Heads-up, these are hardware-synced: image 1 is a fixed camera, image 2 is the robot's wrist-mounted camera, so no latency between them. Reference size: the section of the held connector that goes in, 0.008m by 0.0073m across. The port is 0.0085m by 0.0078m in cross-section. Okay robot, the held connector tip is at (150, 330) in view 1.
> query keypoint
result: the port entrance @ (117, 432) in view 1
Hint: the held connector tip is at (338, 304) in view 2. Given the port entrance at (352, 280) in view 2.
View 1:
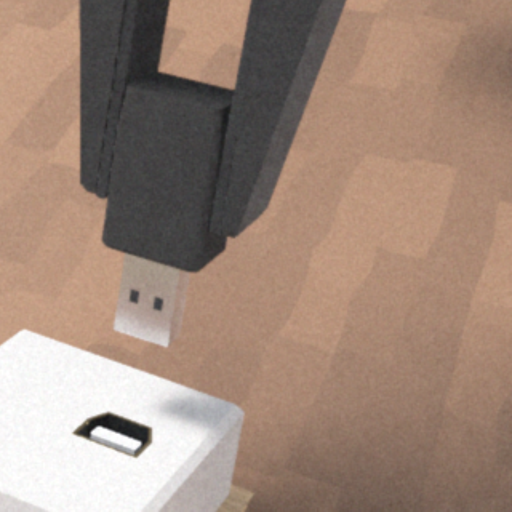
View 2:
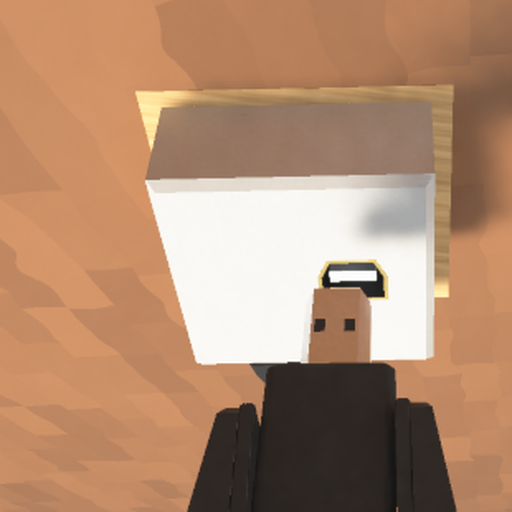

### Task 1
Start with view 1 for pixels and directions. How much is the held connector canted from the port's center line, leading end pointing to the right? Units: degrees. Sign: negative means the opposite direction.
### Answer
+1

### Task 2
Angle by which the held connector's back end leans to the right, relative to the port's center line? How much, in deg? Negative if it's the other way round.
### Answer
-1

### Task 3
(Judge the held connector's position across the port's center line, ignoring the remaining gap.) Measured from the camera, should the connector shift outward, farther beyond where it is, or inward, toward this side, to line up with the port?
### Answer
Inward

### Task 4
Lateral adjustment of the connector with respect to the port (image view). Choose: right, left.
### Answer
Left

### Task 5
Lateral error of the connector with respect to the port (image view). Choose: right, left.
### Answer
Right

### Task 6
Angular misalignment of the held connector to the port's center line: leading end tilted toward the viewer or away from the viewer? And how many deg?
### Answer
1° toward
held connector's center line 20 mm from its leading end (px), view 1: (171, 193)
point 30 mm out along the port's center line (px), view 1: (151, 224)
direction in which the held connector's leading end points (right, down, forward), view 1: [-0.12, 0.96, 0.24]
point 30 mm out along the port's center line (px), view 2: (347, 484)
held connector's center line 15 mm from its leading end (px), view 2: (332, 411)
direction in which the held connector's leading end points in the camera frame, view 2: [0.00, -0.70, 0.72]
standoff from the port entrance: 11.1 mm
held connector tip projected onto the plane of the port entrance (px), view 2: (341, 235)
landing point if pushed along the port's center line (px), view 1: (138, 402)

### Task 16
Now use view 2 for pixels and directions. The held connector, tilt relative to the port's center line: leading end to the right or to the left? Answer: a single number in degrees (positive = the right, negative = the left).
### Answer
+1
